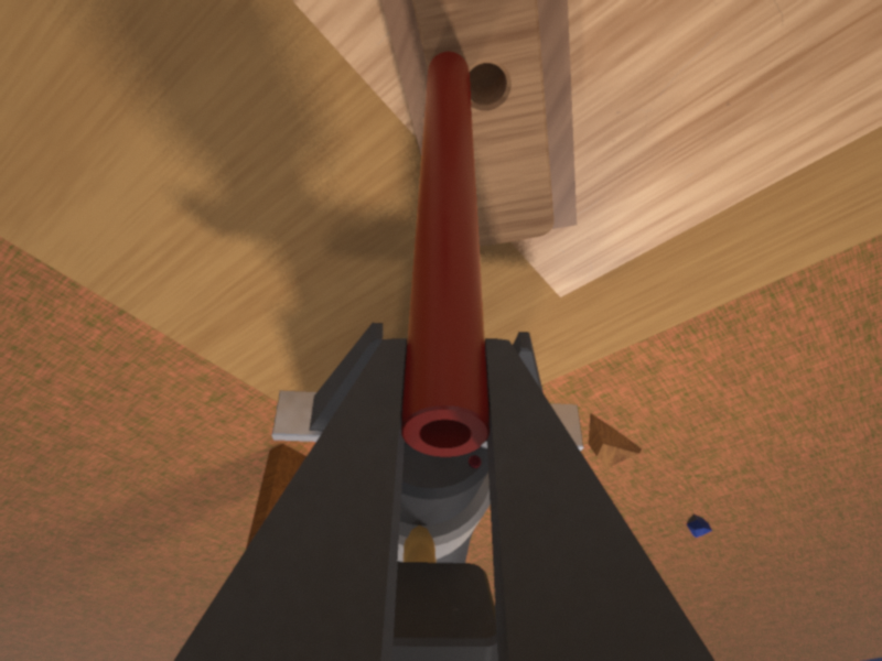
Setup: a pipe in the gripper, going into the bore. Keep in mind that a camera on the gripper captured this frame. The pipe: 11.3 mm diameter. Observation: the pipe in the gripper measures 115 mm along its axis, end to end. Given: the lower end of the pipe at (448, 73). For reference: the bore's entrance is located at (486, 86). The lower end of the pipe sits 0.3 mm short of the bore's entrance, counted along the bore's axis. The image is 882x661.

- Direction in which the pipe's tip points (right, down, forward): [0.00, -0.71, 0.70]
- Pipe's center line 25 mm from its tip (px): (448, 114)
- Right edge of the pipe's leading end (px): (469, 70)
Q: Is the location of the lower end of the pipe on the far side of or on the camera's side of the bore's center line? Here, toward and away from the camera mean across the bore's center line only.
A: Camera's side
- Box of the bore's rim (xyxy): [464, 64, 507, 106]
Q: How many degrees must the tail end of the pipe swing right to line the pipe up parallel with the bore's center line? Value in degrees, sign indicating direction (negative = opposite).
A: 1
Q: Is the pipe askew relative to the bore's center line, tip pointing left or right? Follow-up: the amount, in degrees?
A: 1° right
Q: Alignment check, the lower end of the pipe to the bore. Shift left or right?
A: Right
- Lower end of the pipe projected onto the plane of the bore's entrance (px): (448, 72)
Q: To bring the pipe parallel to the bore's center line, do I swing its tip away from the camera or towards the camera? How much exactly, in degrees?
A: 0°
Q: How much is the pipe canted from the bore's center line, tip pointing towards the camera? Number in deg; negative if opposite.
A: 0
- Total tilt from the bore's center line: 1°
